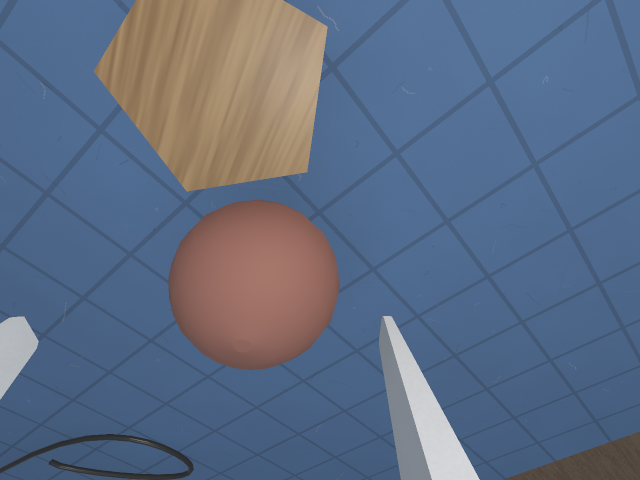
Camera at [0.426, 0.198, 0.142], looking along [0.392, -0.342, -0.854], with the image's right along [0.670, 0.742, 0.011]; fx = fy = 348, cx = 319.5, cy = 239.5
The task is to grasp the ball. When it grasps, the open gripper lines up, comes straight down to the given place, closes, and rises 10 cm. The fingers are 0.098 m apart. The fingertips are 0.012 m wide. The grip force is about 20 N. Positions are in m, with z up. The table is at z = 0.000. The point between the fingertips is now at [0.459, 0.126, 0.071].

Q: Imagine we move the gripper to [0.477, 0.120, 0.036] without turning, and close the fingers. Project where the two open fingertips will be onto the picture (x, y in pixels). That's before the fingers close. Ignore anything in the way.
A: [132, 292] and [381, 292]

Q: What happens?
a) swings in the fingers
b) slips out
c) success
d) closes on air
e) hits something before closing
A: c

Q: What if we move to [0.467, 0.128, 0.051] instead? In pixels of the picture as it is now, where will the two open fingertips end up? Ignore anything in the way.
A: [98, 293] and [389, 293]

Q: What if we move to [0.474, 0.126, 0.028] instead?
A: [142, 269] and [385, 269]

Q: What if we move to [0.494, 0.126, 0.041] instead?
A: [171, 318] and [420, 317]

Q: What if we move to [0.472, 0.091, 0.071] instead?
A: [23, 400] and [319, 398]
